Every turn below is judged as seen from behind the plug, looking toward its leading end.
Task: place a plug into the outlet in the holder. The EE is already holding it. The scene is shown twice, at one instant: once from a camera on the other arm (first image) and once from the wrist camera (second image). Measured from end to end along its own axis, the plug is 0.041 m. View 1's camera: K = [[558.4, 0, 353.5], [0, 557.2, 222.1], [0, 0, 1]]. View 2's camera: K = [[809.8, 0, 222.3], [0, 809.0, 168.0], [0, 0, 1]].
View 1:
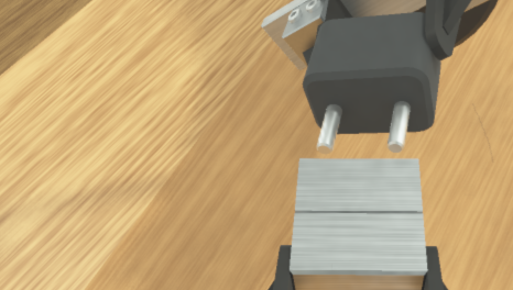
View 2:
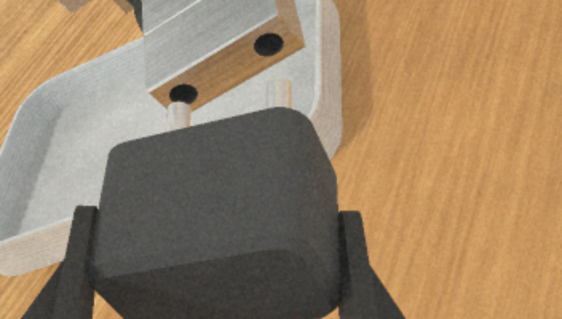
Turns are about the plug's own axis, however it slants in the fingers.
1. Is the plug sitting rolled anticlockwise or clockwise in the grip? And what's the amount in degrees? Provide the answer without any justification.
Anticlockwise, 23°
